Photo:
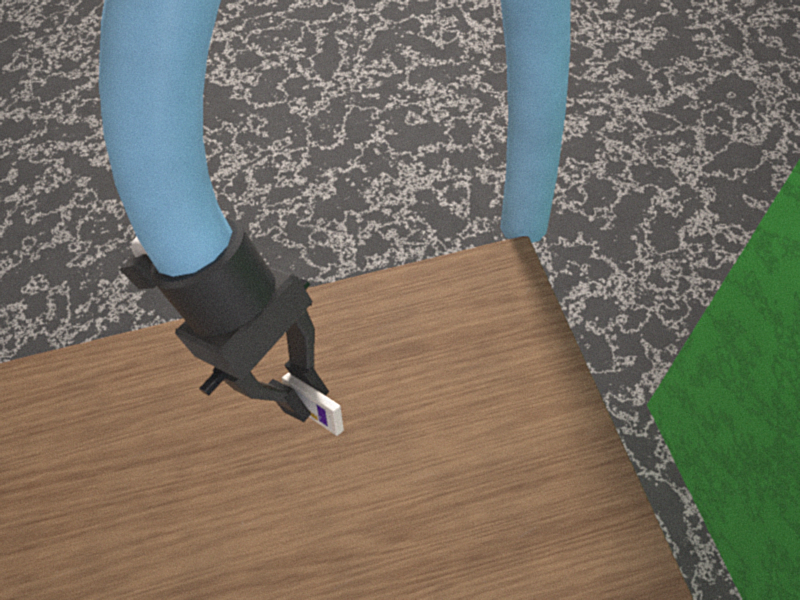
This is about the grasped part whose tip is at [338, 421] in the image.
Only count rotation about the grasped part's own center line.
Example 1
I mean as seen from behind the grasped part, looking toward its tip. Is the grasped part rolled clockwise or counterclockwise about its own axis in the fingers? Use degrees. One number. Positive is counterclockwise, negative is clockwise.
+15
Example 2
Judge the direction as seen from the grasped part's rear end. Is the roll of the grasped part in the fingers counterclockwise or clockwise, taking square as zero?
Counterclockwise
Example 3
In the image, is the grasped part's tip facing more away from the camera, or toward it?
Toward
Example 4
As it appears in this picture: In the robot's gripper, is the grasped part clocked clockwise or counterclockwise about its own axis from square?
Clockwise
